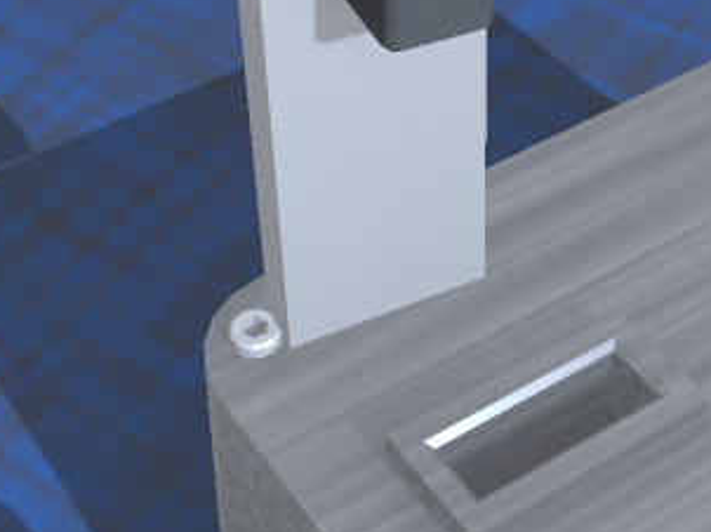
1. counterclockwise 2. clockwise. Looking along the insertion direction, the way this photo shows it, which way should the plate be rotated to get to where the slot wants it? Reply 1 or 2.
1
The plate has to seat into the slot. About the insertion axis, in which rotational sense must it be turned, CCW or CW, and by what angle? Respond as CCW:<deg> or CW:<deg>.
CCW:8.6
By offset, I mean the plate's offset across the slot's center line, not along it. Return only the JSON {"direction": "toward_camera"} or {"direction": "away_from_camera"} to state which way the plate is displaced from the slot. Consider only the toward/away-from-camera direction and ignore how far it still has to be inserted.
{"direction": "away_from_camera"}
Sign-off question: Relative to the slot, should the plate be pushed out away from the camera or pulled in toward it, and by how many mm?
In toward the camera, 4 mm
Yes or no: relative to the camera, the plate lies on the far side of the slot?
Yes
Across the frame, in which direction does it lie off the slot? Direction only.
left
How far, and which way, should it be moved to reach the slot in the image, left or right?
13 mm right
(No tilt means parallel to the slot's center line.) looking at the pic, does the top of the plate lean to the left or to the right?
left
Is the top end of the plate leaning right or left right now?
Left
